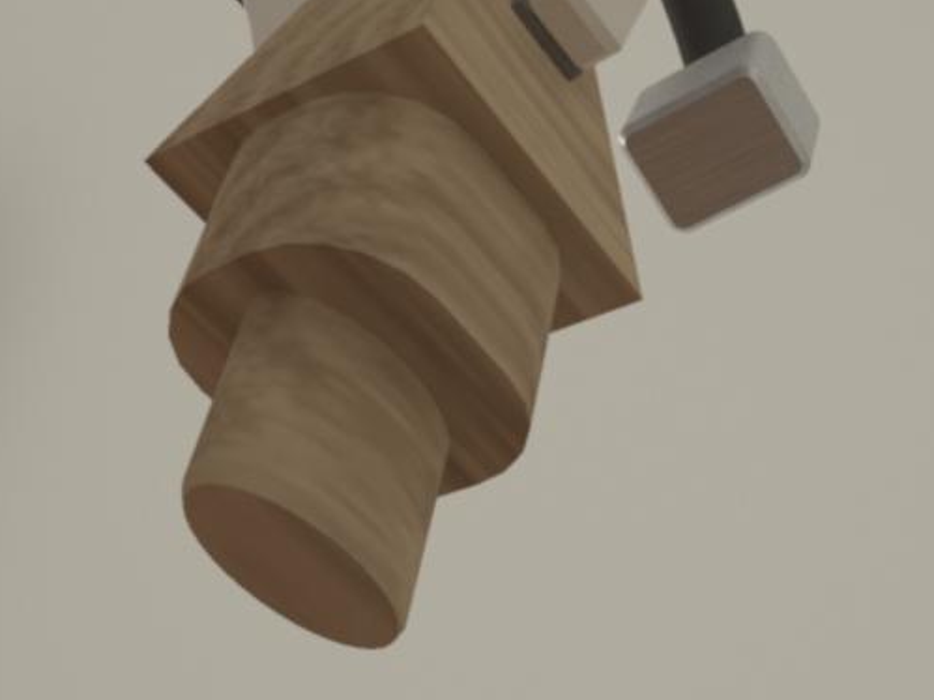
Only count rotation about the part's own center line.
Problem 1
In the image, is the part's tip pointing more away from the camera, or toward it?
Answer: toward
